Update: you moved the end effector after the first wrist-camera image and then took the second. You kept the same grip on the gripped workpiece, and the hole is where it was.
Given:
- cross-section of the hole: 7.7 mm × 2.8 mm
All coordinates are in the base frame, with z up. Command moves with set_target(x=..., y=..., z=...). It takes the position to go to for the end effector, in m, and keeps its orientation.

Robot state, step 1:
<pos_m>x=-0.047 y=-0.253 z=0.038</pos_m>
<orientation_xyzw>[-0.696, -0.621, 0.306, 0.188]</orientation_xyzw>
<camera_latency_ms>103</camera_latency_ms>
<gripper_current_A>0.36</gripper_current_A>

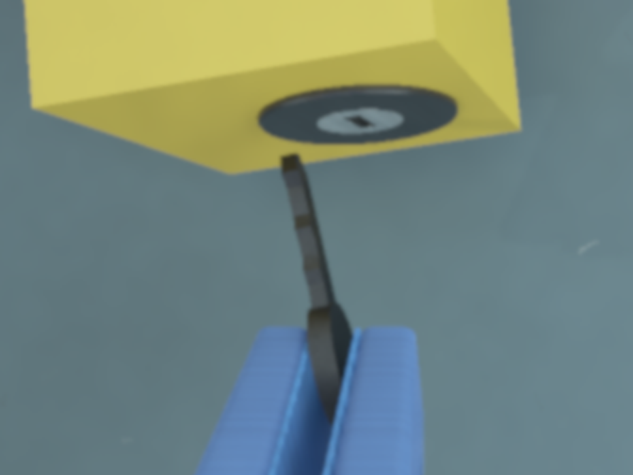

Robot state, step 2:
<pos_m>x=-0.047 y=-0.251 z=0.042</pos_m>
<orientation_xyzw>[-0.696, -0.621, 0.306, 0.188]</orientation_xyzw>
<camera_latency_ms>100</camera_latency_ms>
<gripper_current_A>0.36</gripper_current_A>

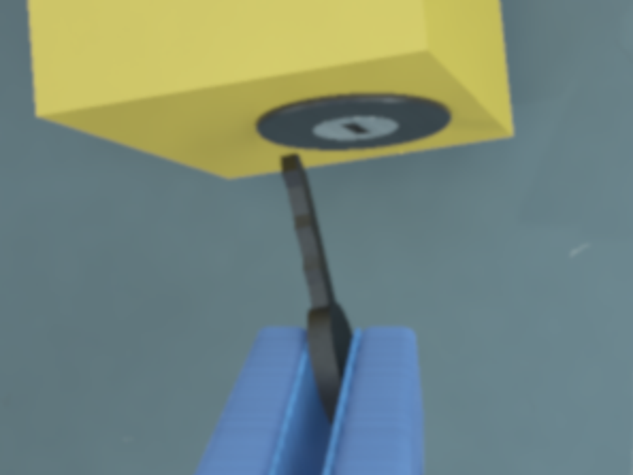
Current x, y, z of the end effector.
x=-0.047 y=-0.251 z=0.042
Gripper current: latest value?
0.36 A
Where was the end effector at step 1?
x=-0.047 y=-0.253 z=0.038
